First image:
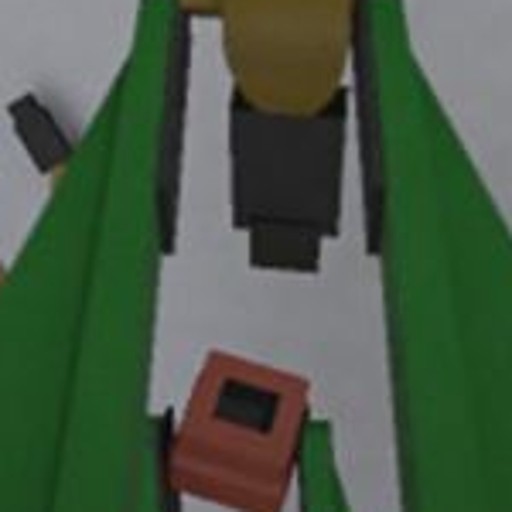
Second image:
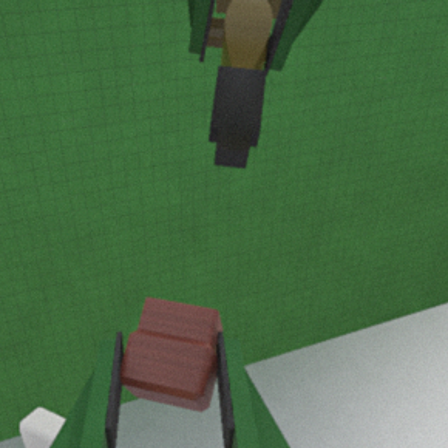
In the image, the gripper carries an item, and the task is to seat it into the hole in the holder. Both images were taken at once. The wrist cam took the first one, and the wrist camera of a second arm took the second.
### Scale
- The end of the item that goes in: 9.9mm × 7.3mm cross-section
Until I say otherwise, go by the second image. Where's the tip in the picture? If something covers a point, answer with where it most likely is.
(231, 159)
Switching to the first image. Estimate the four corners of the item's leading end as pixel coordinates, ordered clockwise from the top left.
(257, 230), (320, 236), (316, 274), (251, 268)
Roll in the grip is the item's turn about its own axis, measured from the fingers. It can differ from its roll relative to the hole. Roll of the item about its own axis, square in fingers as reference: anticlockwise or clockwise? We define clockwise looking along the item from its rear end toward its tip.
Clockwise
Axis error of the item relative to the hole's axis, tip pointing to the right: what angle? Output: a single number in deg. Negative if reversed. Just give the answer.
7
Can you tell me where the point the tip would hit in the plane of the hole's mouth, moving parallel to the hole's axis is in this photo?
(254, 402)
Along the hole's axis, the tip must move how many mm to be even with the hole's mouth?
50 mm
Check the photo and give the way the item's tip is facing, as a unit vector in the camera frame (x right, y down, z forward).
[0.00, 0.74, 0.68]
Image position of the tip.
(286, 251)
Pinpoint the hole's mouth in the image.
(247, 405)
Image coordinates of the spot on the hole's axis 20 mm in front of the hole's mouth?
(258, 352)
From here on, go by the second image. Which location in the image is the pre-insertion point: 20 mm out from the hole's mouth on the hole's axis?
(203, 248)
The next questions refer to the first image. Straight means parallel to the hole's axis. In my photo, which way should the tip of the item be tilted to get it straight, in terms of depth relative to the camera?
Away from the camera
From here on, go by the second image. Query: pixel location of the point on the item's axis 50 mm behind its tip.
(246, 31)
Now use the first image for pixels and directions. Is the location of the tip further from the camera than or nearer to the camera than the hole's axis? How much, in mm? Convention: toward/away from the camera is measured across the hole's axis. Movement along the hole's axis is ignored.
Further, 1 mm
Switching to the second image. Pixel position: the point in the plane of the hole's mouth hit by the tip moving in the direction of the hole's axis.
(189, 316)
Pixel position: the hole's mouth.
(185, 314)
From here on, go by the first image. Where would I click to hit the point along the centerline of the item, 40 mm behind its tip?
(290, 46)
